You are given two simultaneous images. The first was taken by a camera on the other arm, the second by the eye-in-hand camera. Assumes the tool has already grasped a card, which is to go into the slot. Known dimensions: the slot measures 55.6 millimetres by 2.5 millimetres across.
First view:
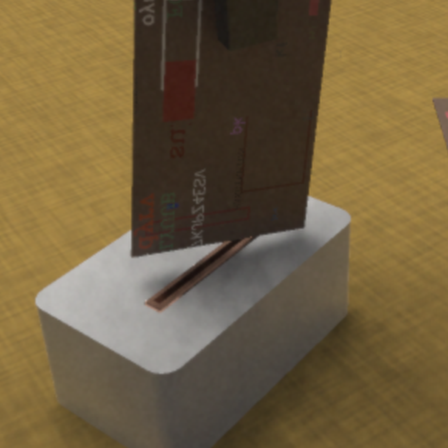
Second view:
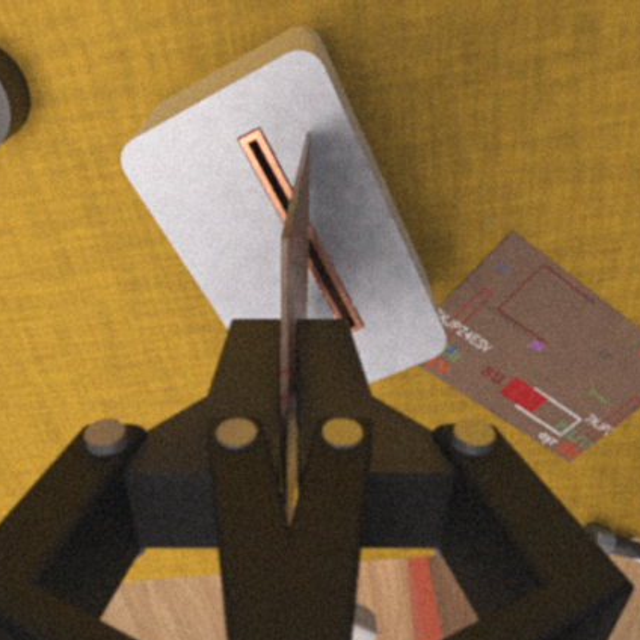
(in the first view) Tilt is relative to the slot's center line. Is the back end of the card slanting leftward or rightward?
It slants rightward.
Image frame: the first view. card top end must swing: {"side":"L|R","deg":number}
{"side":"L","deg":6.5}
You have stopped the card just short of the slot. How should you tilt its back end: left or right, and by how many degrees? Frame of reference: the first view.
Left, 6.5°
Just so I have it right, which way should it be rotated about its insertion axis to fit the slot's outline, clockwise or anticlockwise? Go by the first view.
Anticlockwise
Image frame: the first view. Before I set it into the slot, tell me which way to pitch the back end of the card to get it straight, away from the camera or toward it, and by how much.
Toward the camera by 4.5°
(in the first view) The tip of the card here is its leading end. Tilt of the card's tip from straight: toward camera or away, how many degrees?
Toward, 4.5°
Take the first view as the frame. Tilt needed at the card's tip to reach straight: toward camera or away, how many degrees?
Away, 4.5°
